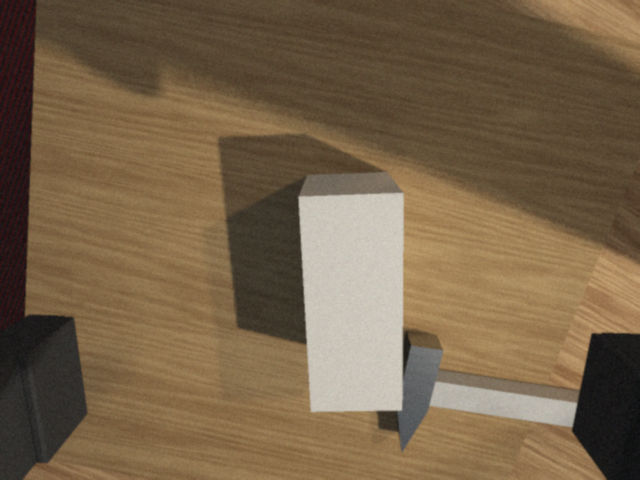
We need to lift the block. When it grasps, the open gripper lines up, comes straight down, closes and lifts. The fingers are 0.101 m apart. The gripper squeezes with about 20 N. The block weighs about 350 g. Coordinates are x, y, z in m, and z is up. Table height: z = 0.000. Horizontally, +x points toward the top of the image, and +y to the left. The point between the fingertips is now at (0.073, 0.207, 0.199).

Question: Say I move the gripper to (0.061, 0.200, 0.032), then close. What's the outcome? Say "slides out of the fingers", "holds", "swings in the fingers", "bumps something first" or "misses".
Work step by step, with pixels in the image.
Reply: Open fingertips: (254, 222) and (436, 227)
Their height above the table: 0.032 m
Way in: clear.
The fingers overlap it by 0.038 m from their tips.
Width at the pads: 0.049 m
Once gripped, the pads press on it about 5° from head-on.
Weight: about 350 g
Center of mass: (351, 284), 0.034 m horizontally from the middle of where it's gripped
The pads can hold that.
Answer: holds
